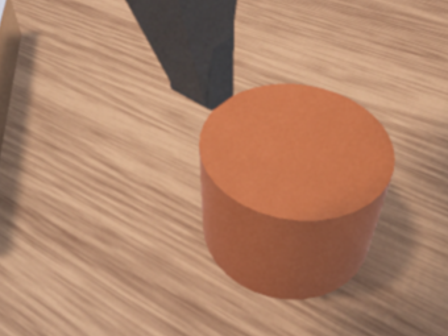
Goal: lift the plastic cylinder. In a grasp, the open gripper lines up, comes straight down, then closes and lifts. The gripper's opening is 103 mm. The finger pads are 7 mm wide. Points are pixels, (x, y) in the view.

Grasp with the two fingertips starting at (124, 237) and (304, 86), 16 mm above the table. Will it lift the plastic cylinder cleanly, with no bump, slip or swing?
No.
